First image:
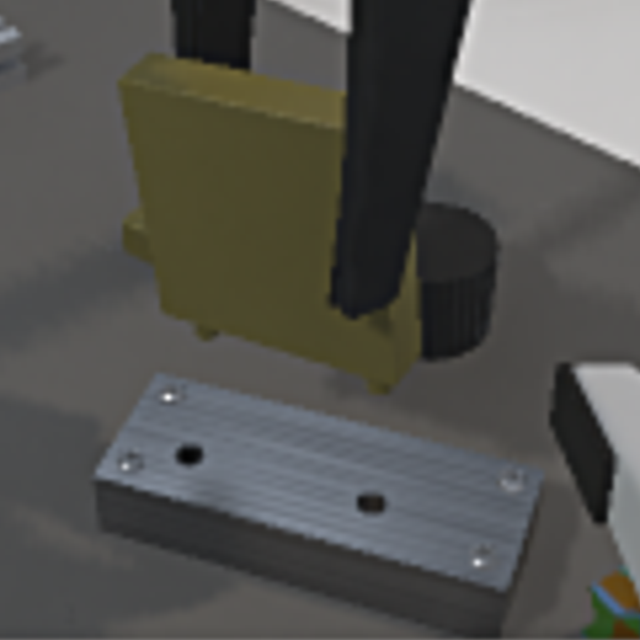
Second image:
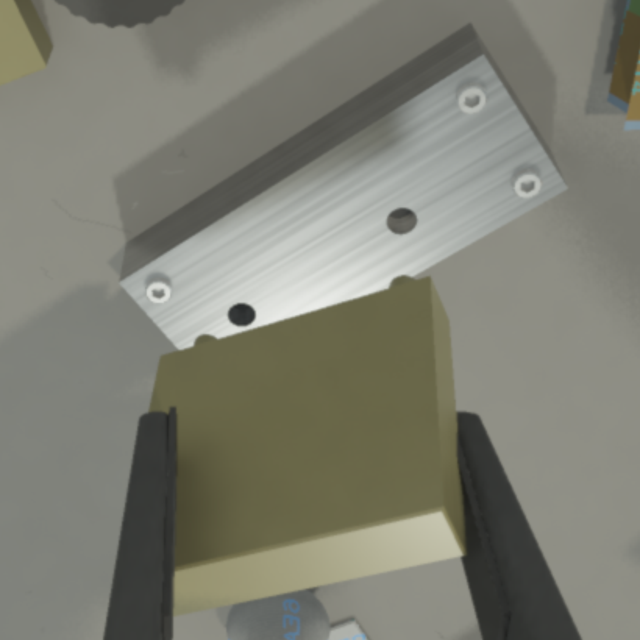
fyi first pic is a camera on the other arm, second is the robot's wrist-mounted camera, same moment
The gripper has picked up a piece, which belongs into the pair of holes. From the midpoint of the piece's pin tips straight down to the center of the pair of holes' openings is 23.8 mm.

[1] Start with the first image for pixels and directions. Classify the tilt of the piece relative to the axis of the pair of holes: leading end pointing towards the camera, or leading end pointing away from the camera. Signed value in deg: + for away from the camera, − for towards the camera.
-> -1
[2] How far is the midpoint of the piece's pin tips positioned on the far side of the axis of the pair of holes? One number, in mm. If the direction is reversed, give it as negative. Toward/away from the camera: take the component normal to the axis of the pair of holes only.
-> 6.5
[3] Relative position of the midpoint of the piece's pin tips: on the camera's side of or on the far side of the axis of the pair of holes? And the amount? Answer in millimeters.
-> far side, 6.5 mm
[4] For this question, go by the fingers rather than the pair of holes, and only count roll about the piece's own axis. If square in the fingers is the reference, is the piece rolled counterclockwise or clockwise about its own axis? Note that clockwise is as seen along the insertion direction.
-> counterclockwise
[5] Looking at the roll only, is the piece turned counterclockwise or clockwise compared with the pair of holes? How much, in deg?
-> clockwise, 11°
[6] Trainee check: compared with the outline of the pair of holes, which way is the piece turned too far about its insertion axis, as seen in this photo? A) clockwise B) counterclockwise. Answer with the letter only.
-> A
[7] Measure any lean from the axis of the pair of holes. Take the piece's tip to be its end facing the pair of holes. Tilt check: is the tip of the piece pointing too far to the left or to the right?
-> right
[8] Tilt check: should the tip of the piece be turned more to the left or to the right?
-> left
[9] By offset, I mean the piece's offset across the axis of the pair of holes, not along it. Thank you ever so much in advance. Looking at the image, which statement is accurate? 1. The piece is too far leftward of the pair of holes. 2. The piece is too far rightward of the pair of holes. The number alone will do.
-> 2
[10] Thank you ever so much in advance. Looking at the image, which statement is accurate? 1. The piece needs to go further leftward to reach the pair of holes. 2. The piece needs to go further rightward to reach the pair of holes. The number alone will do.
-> 1
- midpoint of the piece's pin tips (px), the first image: [291, 360]
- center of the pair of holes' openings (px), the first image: [278, 478]
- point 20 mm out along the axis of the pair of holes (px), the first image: [279, 400]
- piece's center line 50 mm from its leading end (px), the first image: [260, 125]
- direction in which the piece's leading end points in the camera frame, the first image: [0.15, 0.77, 0.62]
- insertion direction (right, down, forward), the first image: [0.04, 0.76, 0.64]
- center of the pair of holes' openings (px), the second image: [319, 269]
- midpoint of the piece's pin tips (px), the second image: [302, 314]
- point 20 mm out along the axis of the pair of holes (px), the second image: [324, 328]
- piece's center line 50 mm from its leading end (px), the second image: [285, 533]
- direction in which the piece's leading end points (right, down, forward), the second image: [0.11, -0.63, 0.77]
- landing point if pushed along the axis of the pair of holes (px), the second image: [298, 244]
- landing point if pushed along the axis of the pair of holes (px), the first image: [289, 454]
